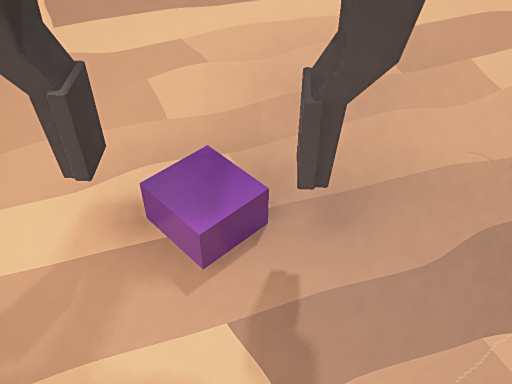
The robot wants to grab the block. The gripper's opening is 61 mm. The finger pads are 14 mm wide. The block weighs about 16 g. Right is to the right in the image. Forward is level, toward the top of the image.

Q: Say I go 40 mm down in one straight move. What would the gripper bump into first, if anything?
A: The table
